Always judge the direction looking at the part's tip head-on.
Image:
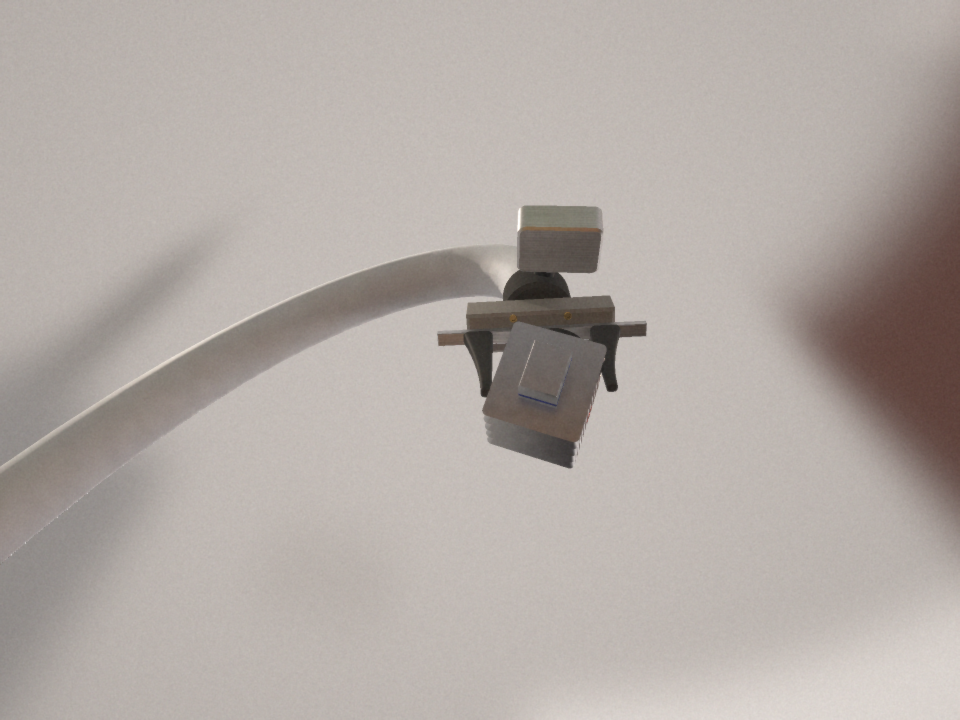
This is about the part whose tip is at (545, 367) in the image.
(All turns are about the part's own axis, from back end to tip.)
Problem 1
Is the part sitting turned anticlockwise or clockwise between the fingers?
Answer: clockwise

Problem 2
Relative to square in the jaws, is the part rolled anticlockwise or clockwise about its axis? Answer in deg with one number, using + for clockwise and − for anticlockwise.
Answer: 20.5
